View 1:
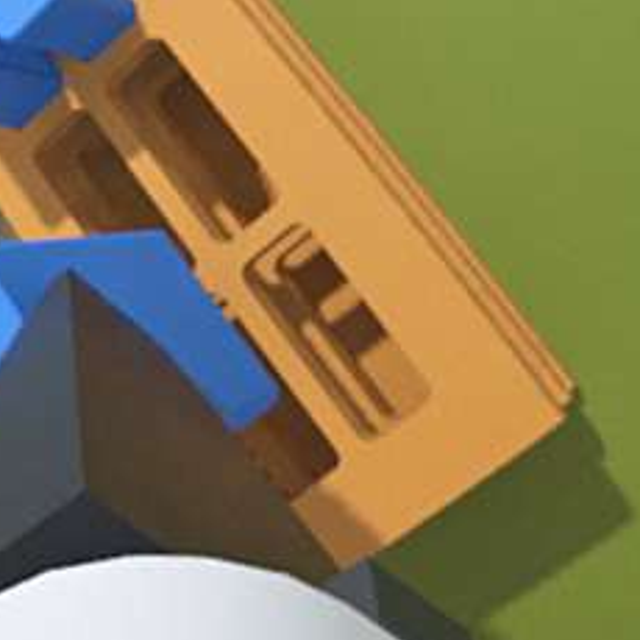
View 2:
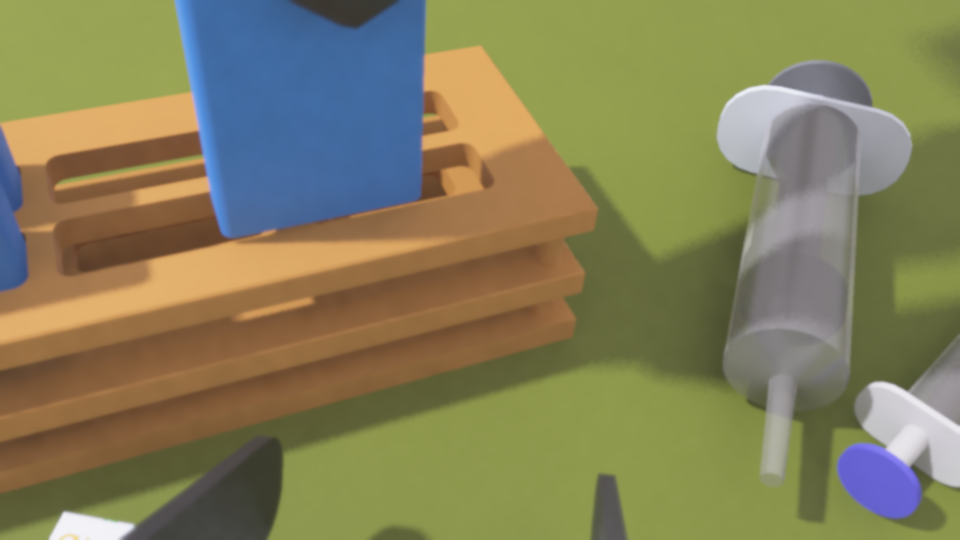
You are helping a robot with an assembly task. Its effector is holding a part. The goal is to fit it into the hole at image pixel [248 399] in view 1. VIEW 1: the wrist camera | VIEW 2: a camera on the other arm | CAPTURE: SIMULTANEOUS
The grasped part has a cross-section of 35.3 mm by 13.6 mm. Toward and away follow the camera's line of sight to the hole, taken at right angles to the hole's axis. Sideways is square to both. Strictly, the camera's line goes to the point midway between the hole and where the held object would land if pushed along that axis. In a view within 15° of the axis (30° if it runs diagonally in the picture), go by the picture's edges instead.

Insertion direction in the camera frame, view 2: [-0.06, 0.71, 0.71]
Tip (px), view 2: (317, 196)
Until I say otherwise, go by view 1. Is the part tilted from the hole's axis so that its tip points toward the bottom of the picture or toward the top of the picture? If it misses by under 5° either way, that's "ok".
ok
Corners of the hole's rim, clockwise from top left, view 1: (154, 336), (216, 286), (346, 463), (279, 510)
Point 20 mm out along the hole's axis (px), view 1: (201, 422)
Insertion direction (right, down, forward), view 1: [0.43, 0.07, 0.90]
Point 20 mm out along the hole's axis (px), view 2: (392, 89)
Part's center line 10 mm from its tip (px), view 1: (167, 341)
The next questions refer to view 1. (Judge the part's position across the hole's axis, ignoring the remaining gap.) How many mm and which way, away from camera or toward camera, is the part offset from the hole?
5 mm away from the camera.
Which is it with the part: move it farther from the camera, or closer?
Move it closer to the camera, 5 mm.
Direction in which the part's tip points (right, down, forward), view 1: [0.42, 0.06, 0.90]
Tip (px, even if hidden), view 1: (191, 333)
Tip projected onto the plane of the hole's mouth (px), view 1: (193, 333)
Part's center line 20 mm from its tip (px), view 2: (310, 102)
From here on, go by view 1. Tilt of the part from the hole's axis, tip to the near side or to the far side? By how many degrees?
0°
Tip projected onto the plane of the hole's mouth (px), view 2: (317, 200)
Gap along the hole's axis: 1 mm
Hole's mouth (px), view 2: (393, 181)
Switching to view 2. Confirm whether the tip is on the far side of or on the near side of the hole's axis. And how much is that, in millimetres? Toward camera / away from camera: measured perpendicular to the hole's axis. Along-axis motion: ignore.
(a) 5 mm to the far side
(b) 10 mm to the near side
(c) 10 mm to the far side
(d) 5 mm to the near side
d
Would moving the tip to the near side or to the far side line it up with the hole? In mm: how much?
5 mm to the far side
